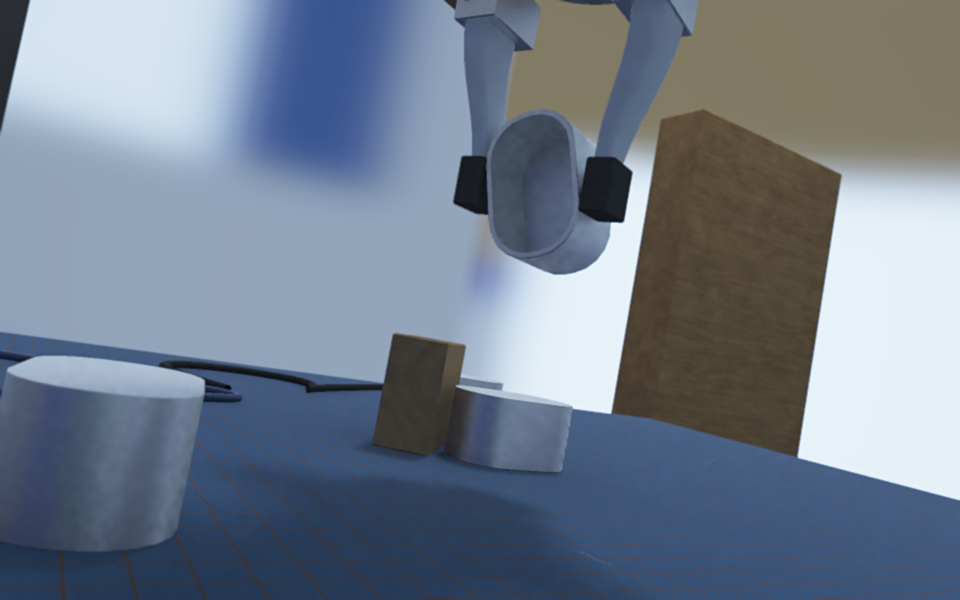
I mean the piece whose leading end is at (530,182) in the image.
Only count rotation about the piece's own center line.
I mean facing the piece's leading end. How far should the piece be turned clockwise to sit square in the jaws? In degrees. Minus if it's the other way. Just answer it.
16
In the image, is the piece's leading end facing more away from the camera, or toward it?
Toward
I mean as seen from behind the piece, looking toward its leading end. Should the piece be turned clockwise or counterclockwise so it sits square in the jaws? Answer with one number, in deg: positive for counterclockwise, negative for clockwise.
16
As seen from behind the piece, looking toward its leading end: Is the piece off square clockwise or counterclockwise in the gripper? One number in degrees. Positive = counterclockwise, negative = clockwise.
-16
